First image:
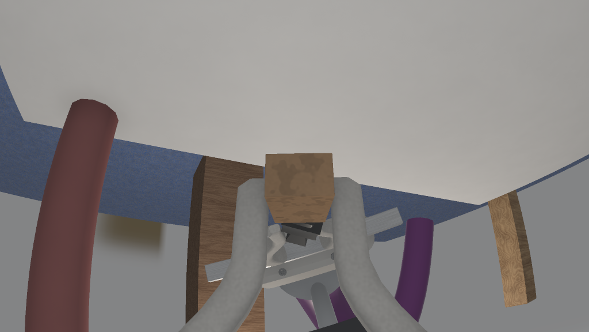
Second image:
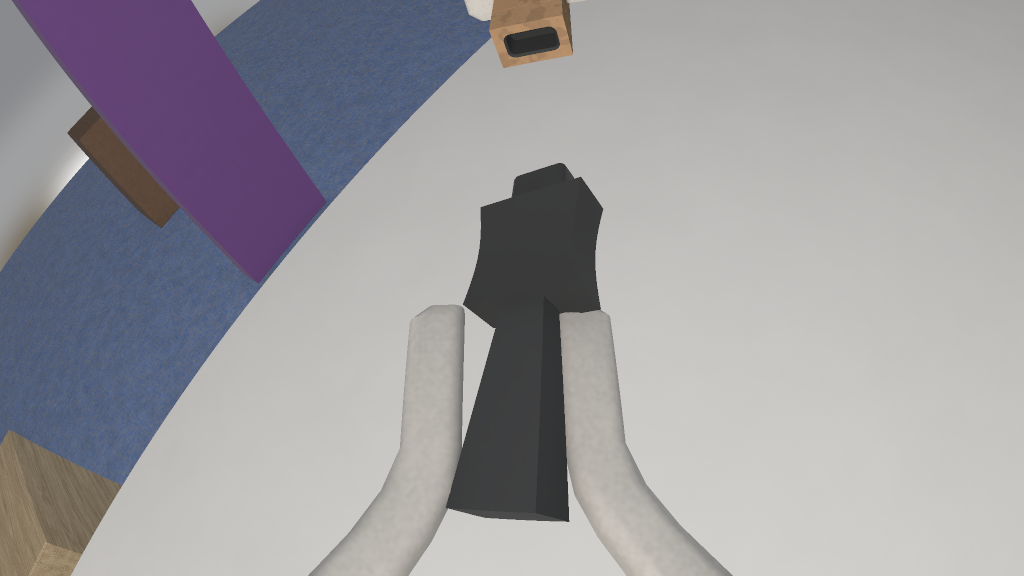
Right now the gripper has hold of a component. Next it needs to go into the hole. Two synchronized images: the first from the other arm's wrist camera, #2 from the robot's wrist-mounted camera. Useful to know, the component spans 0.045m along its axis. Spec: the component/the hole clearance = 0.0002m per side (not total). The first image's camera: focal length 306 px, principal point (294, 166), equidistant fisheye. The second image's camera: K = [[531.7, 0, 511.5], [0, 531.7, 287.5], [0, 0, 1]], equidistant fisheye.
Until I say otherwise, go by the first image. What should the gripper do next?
Swing the component's tail end 4° right, pivoting on its tip. Twist it 15° clockwise, as seen from its tail end. Move the component 1.3 mm left and 3.7 mm closer to the camera. Then slide it straight in.
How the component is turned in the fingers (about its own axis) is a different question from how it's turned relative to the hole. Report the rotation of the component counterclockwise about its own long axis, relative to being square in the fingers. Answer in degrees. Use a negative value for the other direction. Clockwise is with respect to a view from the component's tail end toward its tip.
31
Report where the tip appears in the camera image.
(303, 218)
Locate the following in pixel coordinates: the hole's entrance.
(299, 206)
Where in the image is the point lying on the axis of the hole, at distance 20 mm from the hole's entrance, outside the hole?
(299, 222)
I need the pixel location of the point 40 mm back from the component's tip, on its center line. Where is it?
(297, 235)
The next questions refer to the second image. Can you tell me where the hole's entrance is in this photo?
(531, 42)
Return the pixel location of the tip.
(544, 177)
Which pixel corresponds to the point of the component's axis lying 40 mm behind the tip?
(512, 471)
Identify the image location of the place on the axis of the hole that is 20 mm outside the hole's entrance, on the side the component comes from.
(529, 113)
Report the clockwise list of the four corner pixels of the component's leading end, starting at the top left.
(513, 177), (562, 161), (574, 178), (526, 192)
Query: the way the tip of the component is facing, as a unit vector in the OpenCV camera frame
[0.11, -0.86, 0.50]
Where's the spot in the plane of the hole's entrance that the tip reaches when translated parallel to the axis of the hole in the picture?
(544, 56)
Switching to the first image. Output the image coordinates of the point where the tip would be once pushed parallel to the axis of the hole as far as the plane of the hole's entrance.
(305, 193)
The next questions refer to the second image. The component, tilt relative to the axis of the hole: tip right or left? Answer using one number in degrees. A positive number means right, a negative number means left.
4
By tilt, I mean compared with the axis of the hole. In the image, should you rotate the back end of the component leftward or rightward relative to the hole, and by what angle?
Rightward, 4°
